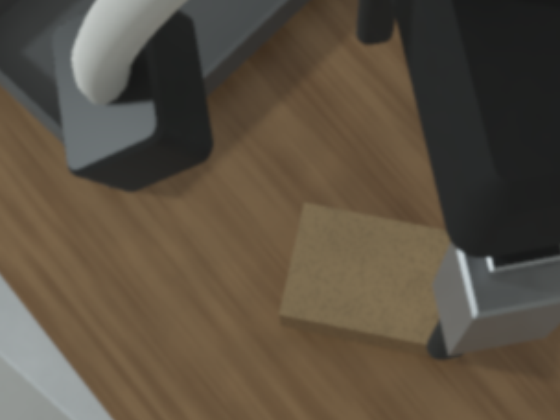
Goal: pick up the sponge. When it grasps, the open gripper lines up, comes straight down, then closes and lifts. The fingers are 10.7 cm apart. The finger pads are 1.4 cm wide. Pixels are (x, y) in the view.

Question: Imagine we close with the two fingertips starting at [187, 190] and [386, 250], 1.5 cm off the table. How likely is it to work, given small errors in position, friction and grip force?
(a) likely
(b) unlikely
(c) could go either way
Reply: b
